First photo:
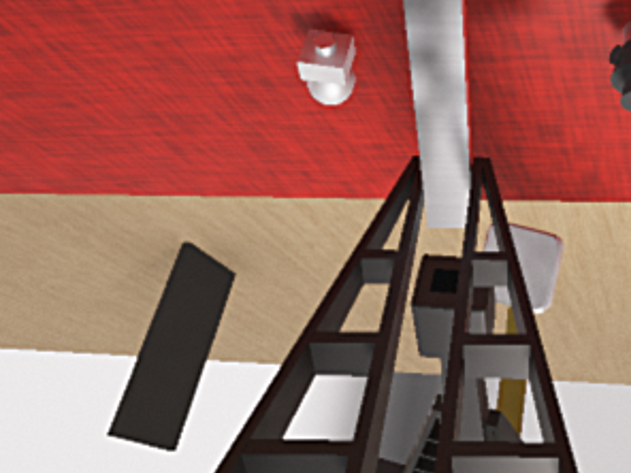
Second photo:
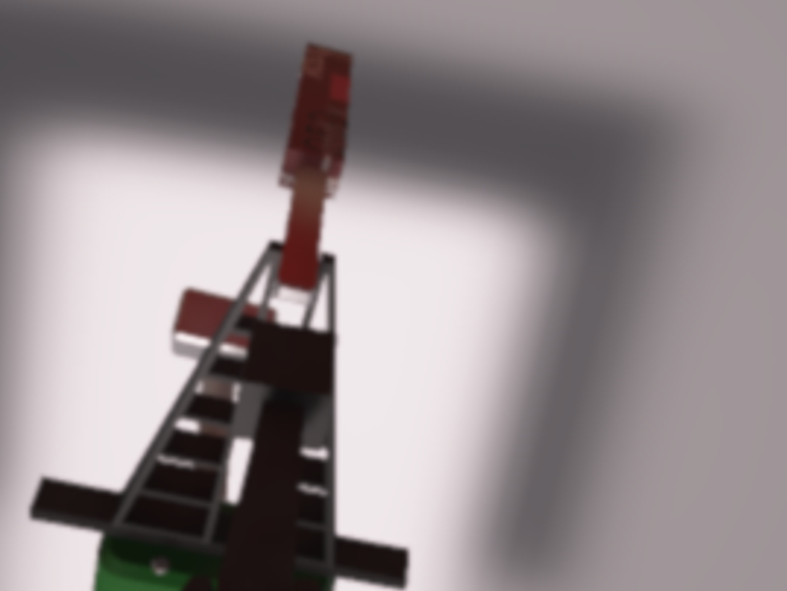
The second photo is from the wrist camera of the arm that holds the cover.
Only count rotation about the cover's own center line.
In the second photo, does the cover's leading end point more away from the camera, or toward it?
away
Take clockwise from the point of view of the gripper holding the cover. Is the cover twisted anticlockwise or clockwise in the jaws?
clockwise
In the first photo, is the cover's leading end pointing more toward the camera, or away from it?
toward
